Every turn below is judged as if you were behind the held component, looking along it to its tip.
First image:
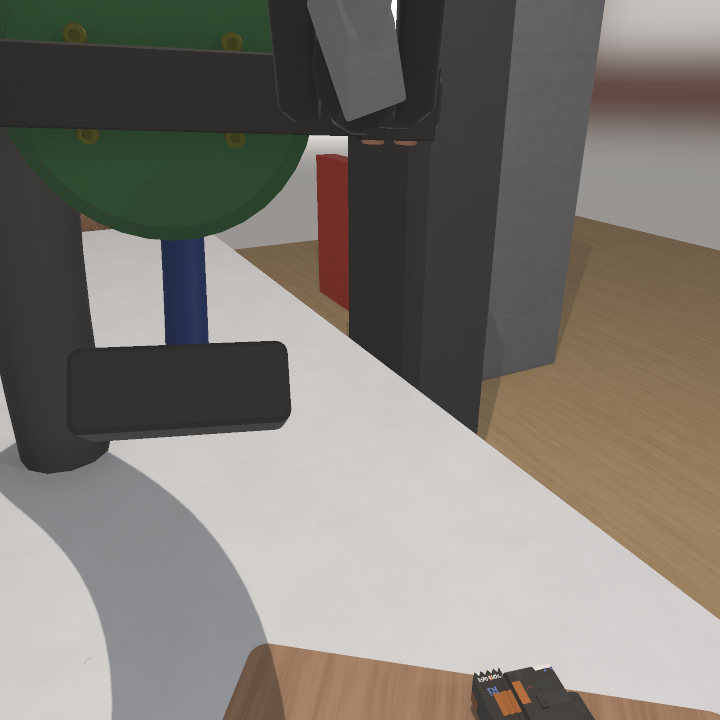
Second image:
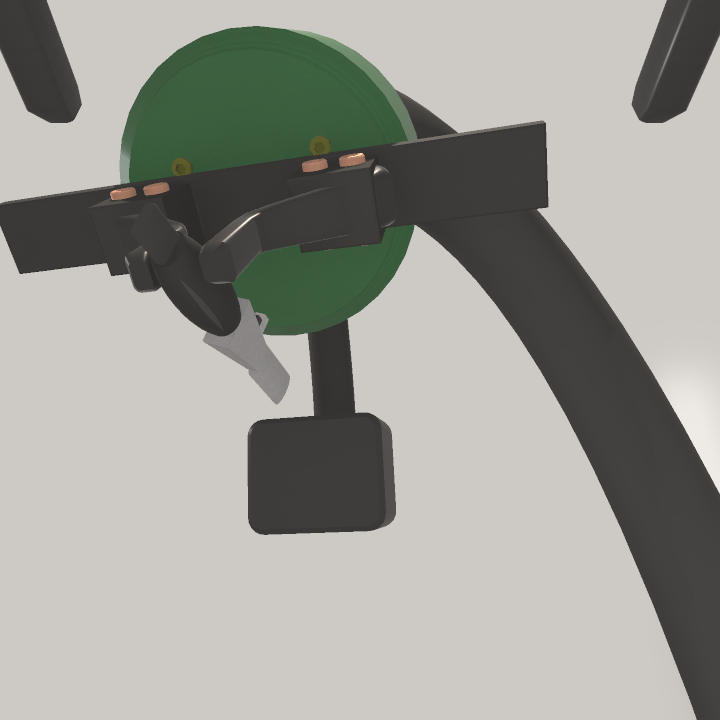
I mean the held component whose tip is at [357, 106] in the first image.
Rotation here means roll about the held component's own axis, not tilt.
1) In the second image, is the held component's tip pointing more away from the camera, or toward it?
Toward
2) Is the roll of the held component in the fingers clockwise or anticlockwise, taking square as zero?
Anticlockwise
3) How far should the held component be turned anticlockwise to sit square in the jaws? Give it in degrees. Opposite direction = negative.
-19
